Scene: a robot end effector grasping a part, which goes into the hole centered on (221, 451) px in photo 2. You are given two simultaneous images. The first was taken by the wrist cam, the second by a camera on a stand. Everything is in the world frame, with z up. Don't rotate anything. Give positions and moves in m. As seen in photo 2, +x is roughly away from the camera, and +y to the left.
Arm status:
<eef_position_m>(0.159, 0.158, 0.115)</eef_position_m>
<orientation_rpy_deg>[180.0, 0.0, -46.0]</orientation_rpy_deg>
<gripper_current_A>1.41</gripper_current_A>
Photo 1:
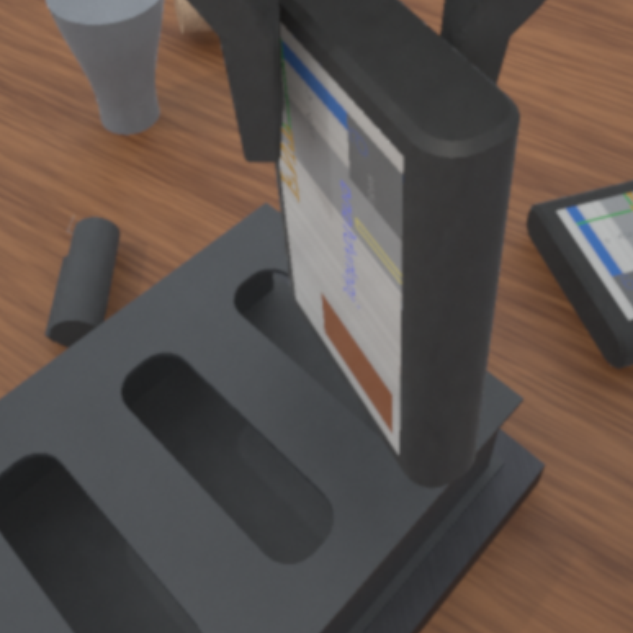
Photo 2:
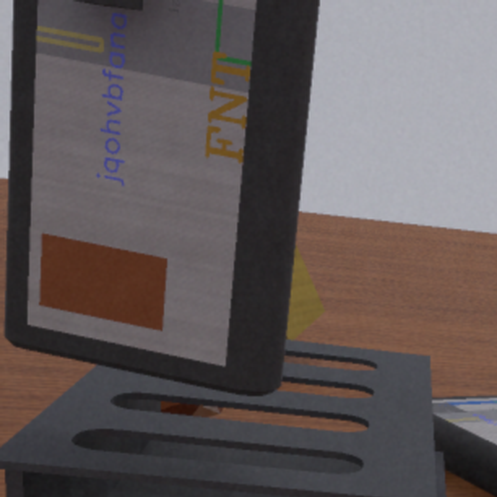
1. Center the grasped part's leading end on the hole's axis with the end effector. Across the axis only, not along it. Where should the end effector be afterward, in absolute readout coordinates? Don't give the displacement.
(0.156, 0.143, 0.115)
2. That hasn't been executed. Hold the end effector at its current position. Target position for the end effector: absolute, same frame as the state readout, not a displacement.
(0.159, 0.158, 0.115)
